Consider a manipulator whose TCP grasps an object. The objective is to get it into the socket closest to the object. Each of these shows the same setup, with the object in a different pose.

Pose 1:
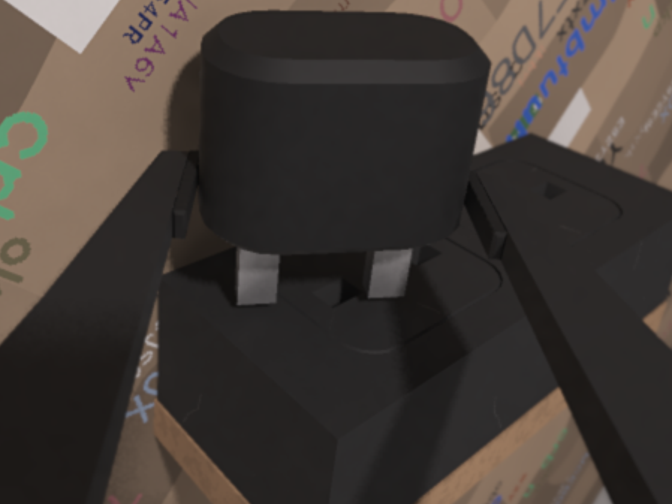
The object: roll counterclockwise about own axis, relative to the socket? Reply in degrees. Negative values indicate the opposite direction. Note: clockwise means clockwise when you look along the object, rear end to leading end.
-31
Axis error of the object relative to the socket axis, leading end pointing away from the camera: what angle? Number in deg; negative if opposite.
2
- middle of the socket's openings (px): [380, 271]
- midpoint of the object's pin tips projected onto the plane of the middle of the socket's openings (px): [318, 305]
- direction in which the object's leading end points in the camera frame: [-0.07, 0.89, 0.44]

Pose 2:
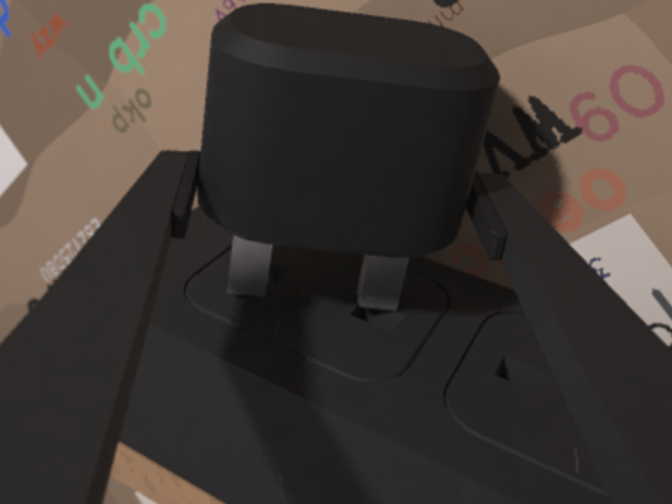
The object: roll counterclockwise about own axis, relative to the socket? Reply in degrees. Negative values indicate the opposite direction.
31
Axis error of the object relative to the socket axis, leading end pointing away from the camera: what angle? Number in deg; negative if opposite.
1
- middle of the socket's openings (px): [318, 291]
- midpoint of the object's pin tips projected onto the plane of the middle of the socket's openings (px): [310, 300]
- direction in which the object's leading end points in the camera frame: [-0.13, 0.90, 0.42]
